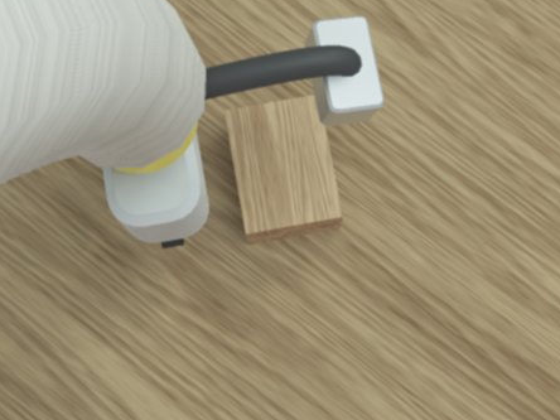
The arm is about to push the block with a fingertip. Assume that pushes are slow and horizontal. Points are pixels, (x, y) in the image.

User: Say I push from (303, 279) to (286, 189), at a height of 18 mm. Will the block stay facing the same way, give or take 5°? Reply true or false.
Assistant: true
